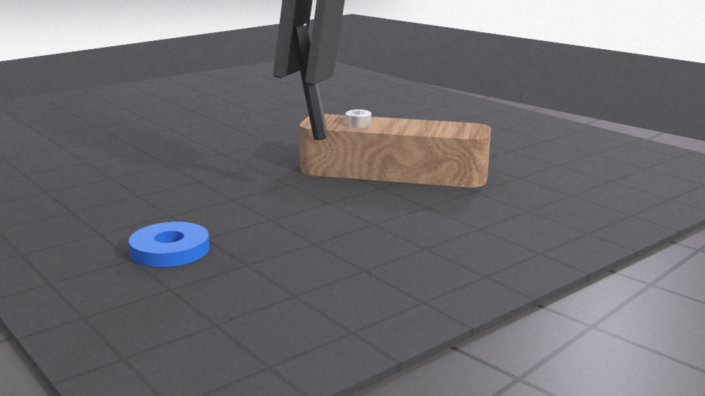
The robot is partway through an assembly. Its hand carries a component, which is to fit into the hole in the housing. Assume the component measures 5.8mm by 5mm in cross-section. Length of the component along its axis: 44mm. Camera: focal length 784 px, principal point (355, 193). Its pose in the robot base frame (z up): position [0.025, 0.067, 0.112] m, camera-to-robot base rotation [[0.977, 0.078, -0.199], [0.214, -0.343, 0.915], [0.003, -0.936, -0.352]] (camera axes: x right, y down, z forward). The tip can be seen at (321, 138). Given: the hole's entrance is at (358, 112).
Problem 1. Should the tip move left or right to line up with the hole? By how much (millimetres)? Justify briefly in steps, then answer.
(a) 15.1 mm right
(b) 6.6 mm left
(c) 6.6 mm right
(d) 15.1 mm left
Tip at (321, 138), hole at (358, 112)
Gap along the axis ≈ 0.6 mm
Pushed straight in, it lands at (321, 139)
Its miss has a component of 37.3 px left
Scale that way ≈ 2.47 px/mm
Offset = 37.3 / 2.47 = 15.1 mm
So: a
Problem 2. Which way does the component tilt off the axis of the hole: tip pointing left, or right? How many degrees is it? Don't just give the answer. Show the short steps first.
Tip at (321, 138)
30 mm back along its center line: (306, 61)
If it were straight, that would be at (320, 59)
The difference has a component of 14.0 px left
At about 2.72 px/mm, that's 14.0 / 2.72 = 5.1 mm
Its back end leans asin(5.1 / 30) = 10° that way, so its tip points right
So: Right, 10°
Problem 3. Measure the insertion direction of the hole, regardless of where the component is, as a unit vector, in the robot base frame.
[0.00, 0.00, -1.00]
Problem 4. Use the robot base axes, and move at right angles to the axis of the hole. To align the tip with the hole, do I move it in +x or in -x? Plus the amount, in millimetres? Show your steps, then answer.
Move right ≈ 15.1 mm, along [0.97, 0.23, 0.00]
Move away from the camera ≈ 40.4 mm, along [-0.23, 0.97, 0.00]
x: 15.1 × 0.97 + 40.4 × -0.23 = 5.4 mm
So: +x, 5.4 mm
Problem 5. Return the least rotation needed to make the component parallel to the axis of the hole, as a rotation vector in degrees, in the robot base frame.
[-4, 9, 0]
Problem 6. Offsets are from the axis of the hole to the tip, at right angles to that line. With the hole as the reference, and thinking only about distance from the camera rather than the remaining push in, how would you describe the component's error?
Closer to the camera than the target
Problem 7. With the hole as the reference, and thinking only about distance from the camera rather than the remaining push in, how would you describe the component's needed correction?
Further from the camera
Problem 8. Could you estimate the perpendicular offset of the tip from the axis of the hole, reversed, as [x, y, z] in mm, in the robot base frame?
[5.3, 42.8, 0.0]
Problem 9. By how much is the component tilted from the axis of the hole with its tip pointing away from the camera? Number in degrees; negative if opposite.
1
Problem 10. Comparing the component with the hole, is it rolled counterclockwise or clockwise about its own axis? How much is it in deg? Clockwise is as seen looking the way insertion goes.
Hard to tell from this view: probably between 14° clockwise and 18° counterclockwise. A closer look or another angle would help.
